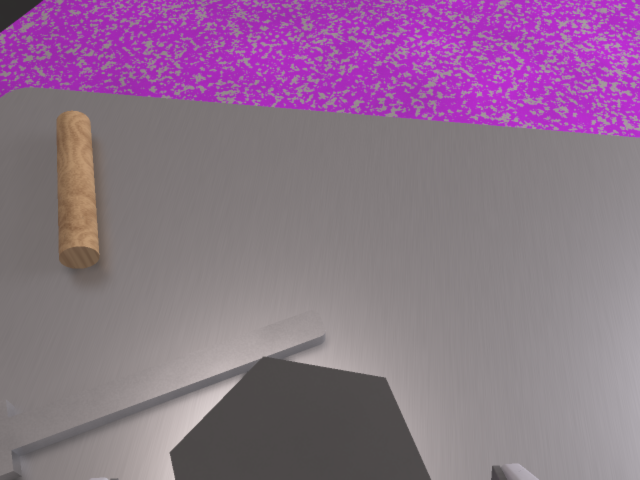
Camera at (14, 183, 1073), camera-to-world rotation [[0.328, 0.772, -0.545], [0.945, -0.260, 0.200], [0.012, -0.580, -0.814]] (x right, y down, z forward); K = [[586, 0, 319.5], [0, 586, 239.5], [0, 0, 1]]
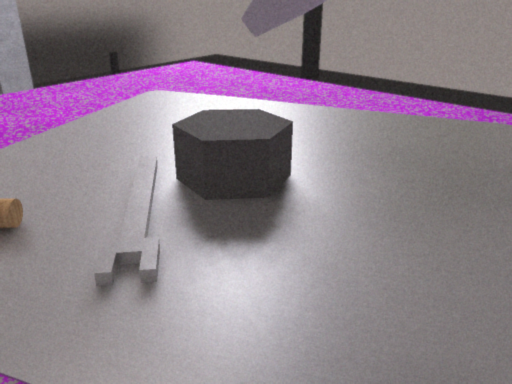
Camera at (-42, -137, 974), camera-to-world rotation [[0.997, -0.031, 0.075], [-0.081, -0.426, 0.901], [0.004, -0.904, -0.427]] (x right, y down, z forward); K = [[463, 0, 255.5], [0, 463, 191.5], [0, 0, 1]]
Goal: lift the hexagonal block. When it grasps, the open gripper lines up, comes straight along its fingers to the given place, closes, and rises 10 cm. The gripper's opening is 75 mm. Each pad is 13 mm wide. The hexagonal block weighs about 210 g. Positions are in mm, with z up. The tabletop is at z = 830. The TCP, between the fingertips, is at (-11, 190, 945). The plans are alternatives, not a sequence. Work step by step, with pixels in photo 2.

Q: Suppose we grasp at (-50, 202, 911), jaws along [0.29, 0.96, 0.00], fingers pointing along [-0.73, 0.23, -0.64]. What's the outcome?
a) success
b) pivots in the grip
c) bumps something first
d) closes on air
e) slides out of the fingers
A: Open fingertips: (188, 81) and (221, 61)
Their height above the table: 81 mm
Way in: clear.
Between the pads: nothing. They close 42 mm to the side of it.
Answer: d

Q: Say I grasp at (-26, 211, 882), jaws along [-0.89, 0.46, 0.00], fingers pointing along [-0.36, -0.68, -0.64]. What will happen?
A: Open fingertips: (195, 100) and (284, 111)
Their height above the table: 52 mm
Way in: clear.
Between the pads: nothing. They close 5 mm to the side of it.
Answer: The fingers miss it, and close on air.
